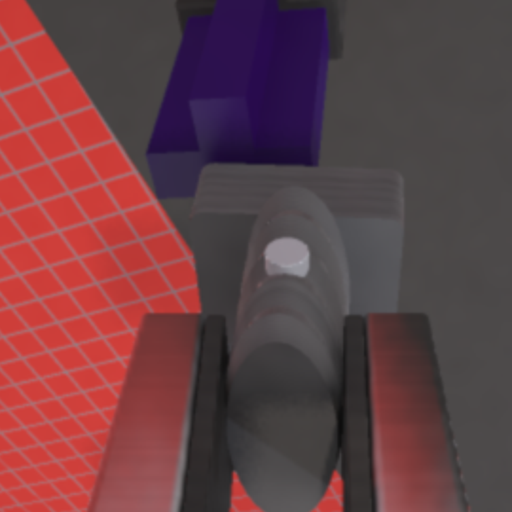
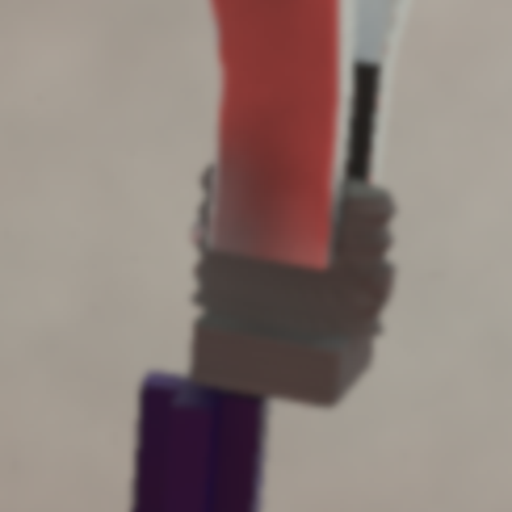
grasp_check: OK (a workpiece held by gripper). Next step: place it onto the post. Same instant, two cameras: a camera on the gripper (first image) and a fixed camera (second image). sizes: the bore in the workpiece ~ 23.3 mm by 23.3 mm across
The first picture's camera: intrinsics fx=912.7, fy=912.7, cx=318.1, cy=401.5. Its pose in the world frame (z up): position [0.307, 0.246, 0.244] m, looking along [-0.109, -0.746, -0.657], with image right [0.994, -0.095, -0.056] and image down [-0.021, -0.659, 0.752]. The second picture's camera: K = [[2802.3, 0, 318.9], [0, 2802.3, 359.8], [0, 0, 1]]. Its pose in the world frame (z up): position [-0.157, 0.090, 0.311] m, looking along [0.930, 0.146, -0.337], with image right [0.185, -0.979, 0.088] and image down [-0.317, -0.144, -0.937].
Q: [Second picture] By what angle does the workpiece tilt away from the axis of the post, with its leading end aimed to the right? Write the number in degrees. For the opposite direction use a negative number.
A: 0
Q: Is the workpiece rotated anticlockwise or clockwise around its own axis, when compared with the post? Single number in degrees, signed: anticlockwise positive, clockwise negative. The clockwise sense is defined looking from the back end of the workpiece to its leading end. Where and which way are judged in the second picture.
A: -5
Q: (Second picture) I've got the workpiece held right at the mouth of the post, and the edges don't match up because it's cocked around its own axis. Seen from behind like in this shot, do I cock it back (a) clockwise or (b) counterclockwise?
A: b
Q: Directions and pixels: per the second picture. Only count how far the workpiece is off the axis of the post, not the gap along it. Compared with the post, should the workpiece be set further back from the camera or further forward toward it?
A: Further forward
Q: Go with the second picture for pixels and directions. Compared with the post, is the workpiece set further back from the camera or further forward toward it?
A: Further back
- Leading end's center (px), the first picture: [303, 245]
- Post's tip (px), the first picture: [231, 173]
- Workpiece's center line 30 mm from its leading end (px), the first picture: [285, 409]
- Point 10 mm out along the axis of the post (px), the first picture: [222, 220]
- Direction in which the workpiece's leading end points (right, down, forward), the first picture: [0.06, -0.75, 0.66]
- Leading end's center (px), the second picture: [281, 372]
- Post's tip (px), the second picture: [206, 385]
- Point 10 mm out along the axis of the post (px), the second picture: [210, 330]
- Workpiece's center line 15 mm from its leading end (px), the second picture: [289, 290]
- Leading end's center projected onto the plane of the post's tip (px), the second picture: [281, 379]
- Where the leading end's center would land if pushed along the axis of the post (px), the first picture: [303, 239]
